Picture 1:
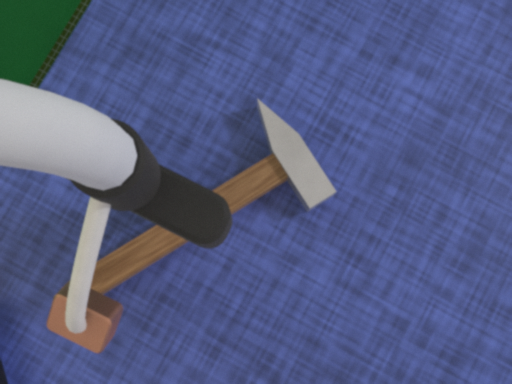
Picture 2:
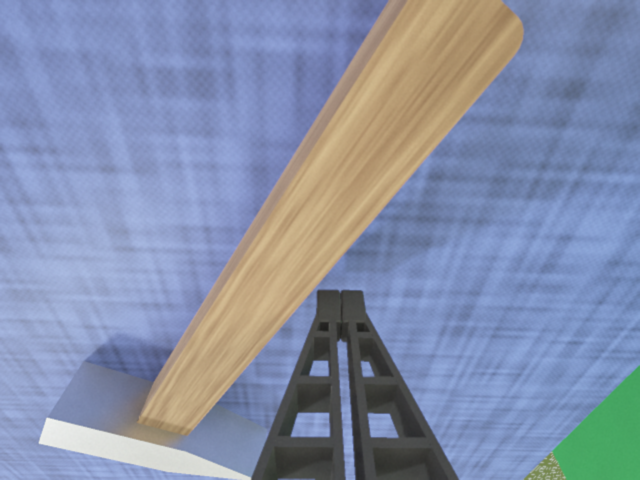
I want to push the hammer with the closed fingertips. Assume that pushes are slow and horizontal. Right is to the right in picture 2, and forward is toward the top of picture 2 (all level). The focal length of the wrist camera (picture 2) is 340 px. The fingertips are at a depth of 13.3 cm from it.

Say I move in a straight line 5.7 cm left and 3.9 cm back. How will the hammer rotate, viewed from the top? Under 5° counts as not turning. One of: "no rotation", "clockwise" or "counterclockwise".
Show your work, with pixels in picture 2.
The push goes from [339, 300] to [211, 359].
In picture 2, it goes mostly left.
The center of mass is at [160, 413]. Projected to the push's height, it's at [162, 408].
The push's line passes above the center of mass.
Pushing left, above the center of mass, turns it counterclockwise.
Answer: counterclockwise
